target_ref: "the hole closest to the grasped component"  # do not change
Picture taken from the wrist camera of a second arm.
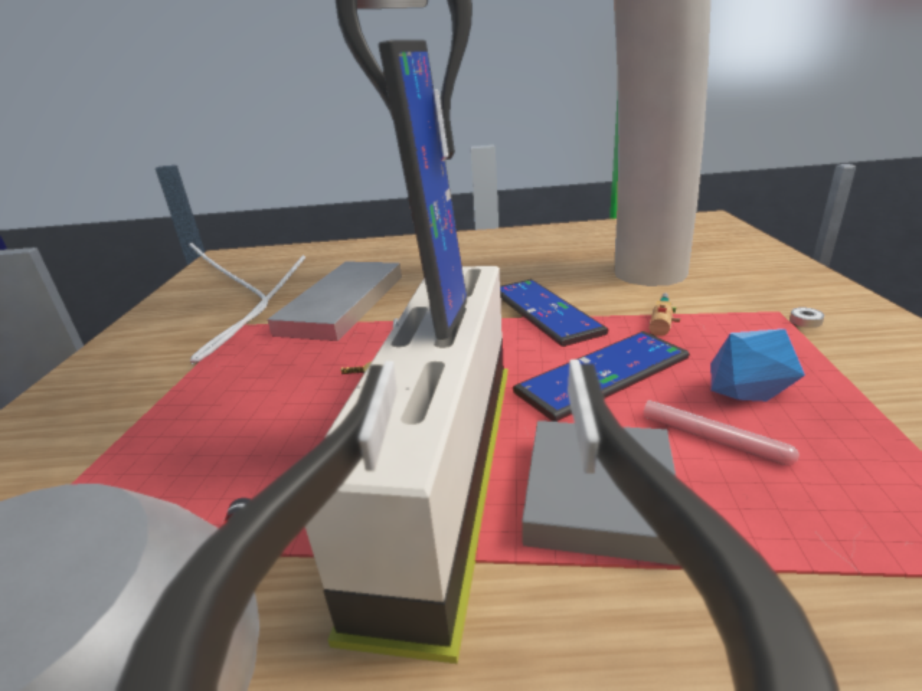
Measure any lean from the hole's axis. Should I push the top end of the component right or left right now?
Right

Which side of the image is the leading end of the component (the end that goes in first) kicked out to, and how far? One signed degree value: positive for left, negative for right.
-4°

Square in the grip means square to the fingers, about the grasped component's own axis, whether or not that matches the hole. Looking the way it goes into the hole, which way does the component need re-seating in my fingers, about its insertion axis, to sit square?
Counterclockwise

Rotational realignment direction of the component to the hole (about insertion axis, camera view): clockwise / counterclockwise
counterclockwise

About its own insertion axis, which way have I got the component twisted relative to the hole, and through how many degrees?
Clockwise, through 4 degrees.
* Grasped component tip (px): (452,319)
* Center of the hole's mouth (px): (451,325)
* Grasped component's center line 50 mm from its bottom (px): (437,234)
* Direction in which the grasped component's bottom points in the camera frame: [0.15, 0.87, 0.46]
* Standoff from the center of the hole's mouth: 2.0 mm
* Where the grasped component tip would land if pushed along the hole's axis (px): (453,322)
